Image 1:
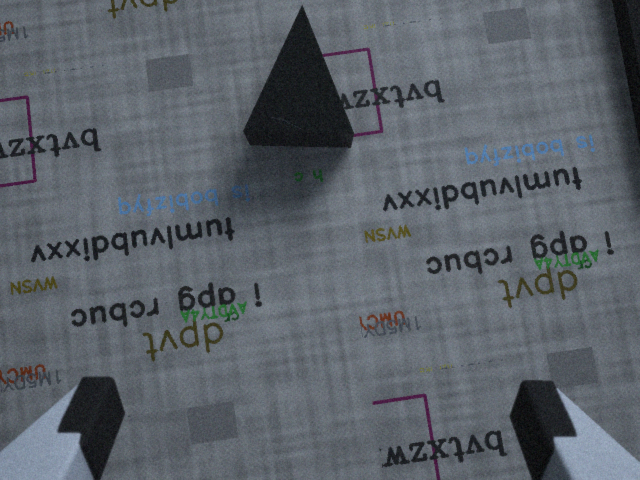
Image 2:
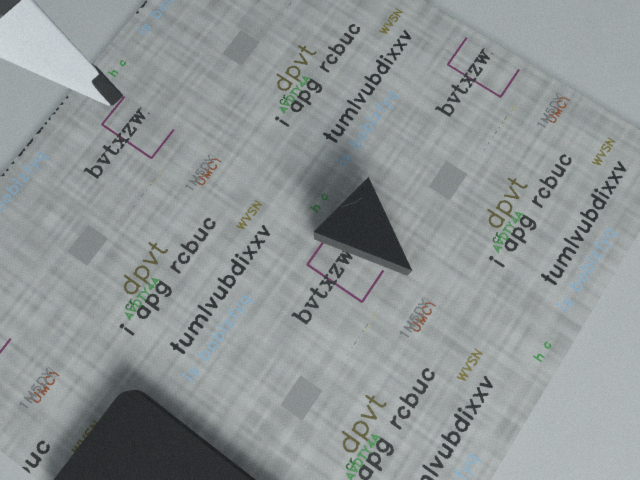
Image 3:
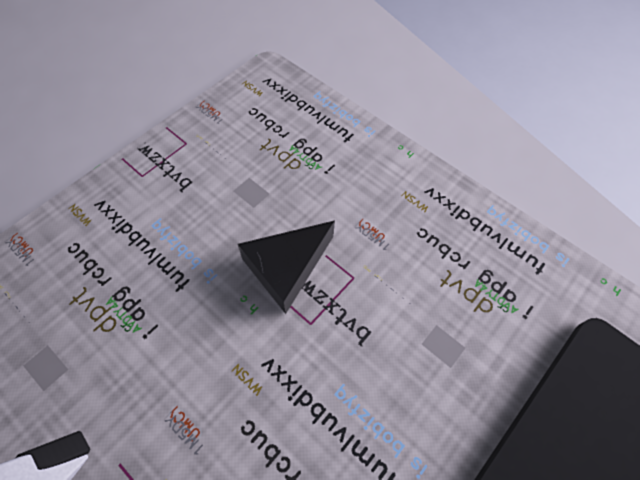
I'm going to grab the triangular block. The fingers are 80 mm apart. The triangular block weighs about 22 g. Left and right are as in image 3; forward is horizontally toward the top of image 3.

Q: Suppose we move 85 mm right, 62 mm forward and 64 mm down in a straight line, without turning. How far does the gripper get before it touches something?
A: All the way
